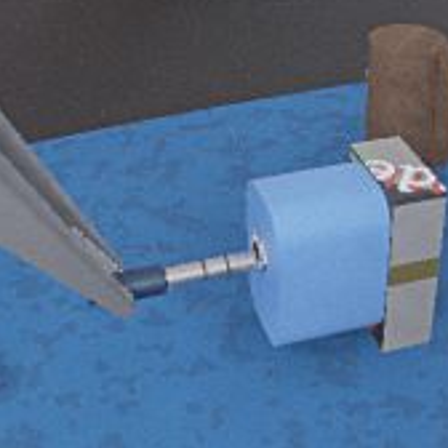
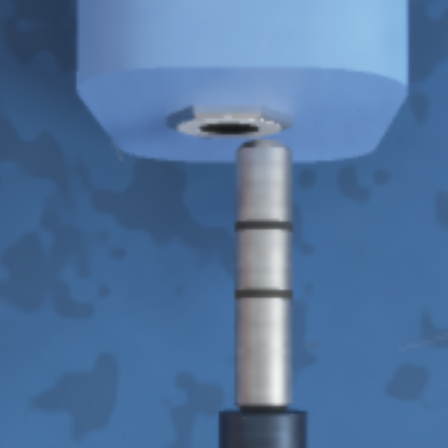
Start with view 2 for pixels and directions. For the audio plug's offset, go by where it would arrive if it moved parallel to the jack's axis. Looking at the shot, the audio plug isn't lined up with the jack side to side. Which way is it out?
Right
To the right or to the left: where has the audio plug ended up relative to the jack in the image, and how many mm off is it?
To the right, 3.9 mm
